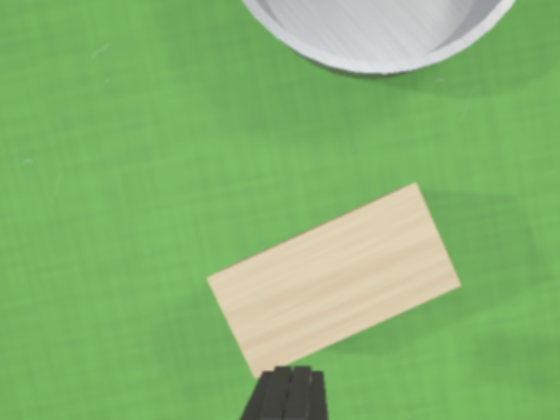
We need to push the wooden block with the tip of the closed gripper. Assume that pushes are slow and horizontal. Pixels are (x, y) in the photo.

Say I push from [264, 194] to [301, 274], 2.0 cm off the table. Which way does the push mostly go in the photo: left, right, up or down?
down

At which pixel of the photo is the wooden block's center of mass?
[333, 273]

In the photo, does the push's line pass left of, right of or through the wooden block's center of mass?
Left of it

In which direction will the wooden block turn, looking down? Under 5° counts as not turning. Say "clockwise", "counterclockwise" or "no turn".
counterclockwise
